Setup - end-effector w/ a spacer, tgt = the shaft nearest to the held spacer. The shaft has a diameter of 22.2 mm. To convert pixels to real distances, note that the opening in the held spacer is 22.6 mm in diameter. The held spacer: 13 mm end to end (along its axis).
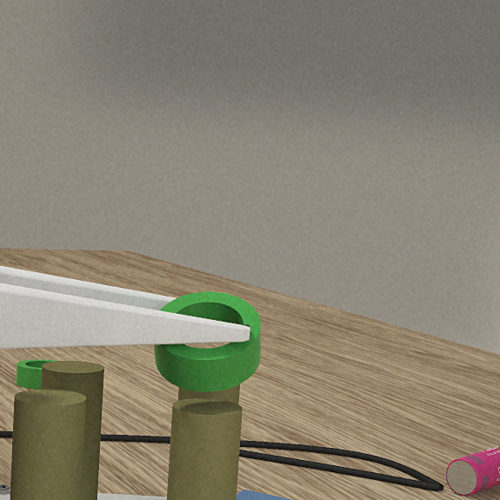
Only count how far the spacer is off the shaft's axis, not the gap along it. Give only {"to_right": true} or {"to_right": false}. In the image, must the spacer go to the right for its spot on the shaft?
{"to_right": true}

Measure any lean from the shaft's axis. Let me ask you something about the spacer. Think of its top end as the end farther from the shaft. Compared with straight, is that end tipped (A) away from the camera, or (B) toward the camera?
B

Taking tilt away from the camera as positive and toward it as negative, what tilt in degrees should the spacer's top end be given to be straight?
+30°

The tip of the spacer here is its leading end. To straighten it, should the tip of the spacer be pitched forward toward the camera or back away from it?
The tip should be pitched forward toward the camera.

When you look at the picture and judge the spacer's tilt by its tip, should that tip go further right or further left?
The tip should go further left.

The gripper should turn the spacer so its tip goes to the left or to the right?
So the tip goes to the left.

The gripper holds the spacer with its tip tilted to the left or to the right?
The tip is tilted to the right.
